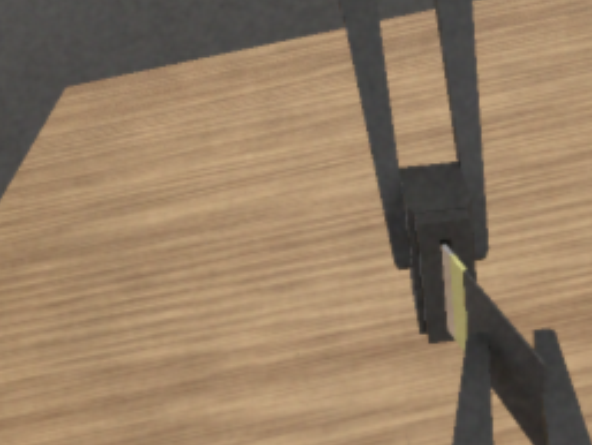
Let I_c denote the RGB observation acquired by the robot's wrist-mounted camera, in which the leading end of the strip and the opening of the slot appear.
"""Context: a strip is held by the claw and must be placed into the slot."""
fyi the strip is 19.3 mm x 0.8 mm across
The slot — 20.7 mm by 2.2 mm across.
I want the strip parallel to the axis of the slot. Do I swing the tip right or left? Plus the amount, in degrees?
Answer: 14.4 degrees right

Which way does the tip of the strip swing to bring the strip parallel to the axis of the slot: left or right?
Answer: Right

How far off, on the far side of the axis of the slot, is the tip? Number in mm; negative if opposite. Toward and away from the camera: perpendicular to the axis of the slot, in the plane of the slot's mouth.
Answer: -6

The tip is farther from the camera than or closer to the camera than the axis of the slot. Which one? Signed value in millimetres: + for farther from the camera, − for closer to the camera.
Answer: -6

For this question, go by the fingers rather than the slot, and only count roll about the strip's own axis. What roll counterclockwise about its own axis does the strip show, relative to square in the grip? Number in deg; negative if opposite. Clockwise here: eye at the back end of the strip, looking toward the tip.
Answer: -0.7

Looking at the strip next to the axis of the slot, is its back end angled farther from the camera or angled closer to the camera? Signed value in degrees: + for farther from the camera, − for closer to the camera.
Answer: 4.2
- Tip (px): (446,288)
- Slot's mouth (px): (448,283)
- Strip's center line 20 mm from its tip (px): (490,344)
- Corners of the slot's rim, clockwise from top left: (439,240), (450,239), (456,324), (446,325)
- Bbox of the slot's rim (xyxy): [439, 239, 456, 325]
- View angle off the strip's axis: 38.0 degrees
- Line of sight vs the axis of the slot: 31.1 degrees
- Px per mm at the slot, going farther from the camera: 4.1
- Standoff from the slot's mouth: 12 mm
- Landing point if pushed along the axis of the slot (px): (439,259)
